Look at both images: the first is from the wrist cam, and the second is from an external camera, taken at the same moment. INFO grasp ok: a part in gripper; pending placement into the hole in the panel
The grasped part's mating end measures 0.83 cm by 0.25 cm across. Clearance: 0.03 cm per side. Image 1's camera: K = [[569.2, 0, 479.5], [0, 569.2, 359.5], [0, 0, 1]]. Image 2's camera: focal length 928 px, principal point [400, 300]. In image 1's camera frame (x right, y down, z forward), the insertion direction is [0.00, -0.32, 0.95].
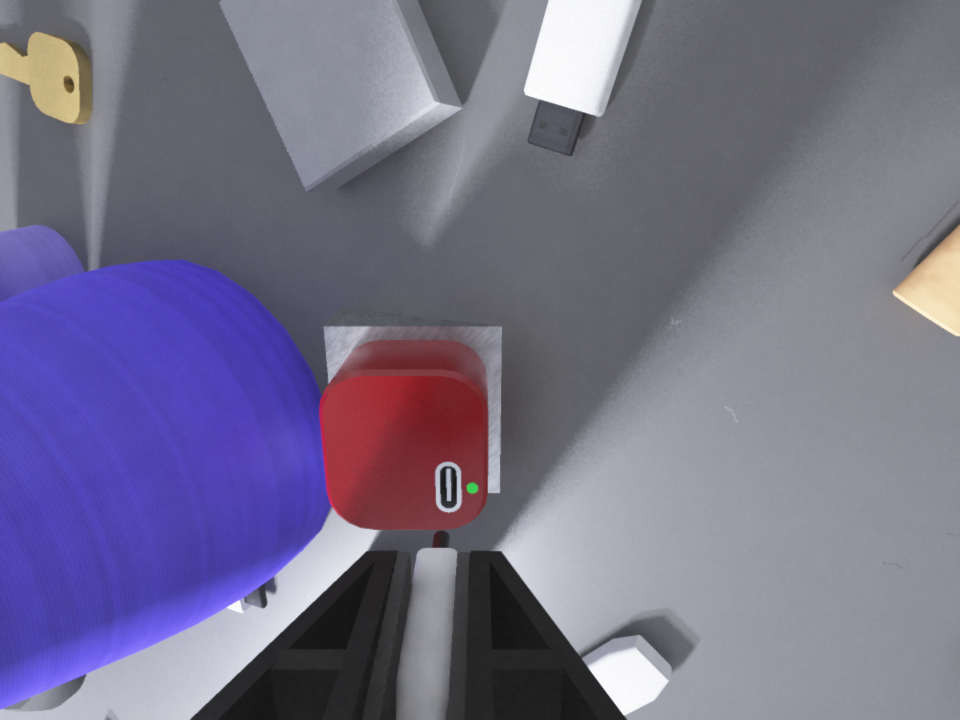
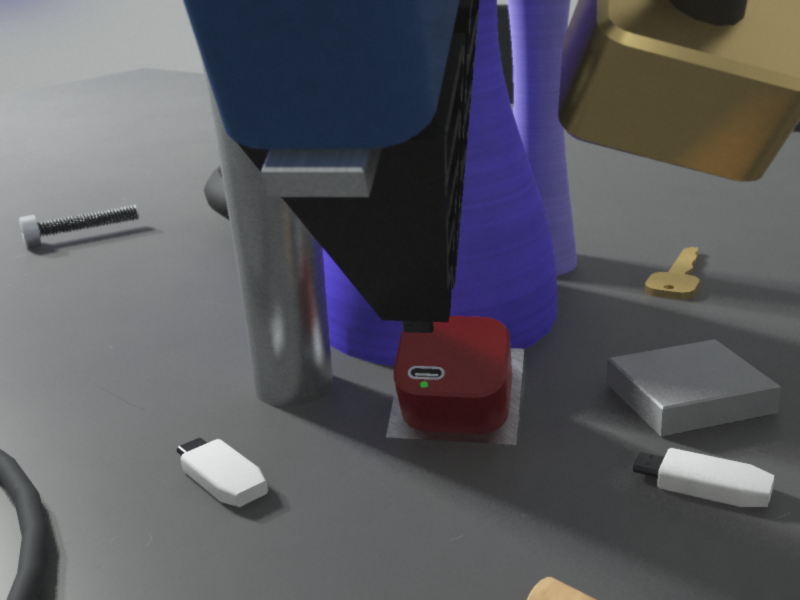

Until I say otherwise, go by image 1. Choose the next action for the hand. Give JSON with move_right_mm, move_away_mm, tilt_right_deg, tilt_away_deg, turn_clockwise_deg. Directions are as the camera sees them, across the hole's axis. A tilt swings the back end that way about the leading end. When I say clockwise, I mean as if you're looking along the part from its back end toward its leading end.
{"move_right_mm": 0.0, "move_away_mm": 0.0, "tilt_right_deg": 0, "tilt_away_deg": 0, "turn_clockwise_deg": 0}
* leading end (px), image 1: [442, 552]
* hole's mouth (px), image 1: [448, 487]
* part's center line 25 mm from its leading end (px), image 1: [427, 700]
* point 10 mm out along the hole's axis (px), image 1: [445, 519]
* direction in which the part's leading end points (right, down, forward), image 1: [0.00, -0.32, 0.95]
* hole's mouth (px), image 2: [426, 372]
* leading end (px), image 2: [418, 329]
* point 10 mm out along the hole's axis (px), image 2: [422, 350]
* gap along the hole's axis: 18.6 mm
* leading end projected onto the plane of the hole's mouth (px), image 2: [426, 372]
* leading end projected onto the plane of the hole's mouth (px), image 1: [448, 487]

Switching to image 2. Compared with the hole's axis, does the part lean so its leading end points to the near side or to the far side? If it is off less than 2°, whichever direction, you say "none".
none
